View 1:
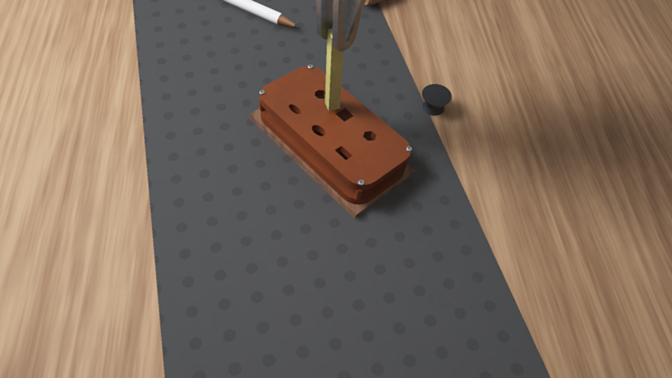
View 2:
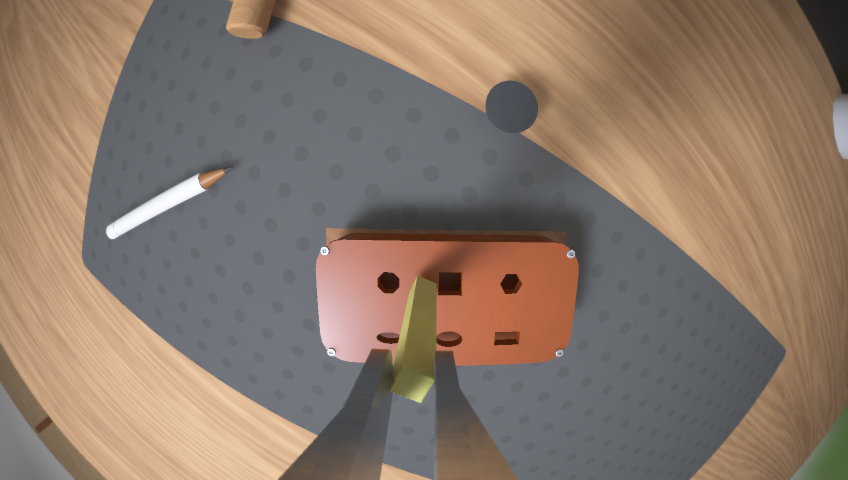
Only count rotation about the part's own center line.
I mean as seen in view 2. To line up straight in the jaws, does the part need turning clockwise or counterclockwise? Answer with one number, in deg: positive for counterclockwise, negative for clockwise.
24
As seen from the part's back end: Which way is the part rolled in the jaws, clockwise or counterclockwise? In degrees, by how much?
clockwise, 24°
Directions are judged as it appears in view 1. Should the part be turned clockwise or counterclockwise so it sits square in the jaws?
counterclockwise
